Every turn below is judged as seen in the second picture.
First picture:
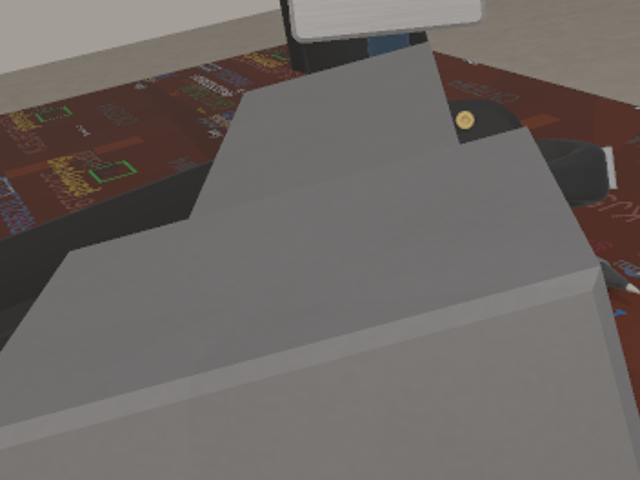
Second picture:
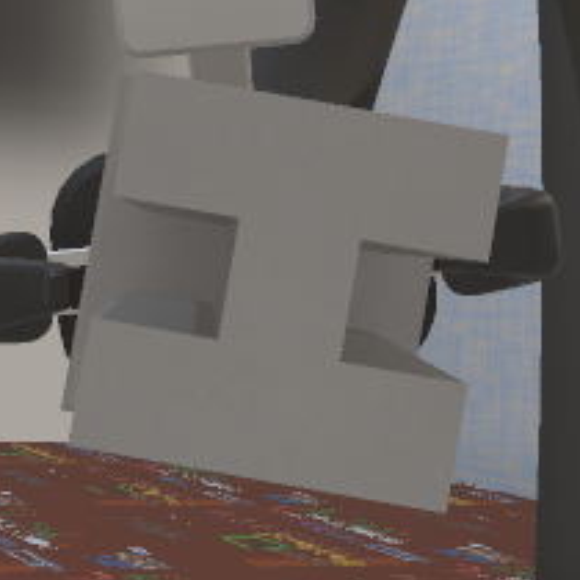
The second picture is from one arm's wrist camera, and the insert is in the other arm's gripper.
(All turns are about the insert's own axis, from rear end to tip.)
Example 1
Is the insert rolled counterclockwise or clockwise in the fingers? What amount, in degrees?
Clockwise, 16 degrees
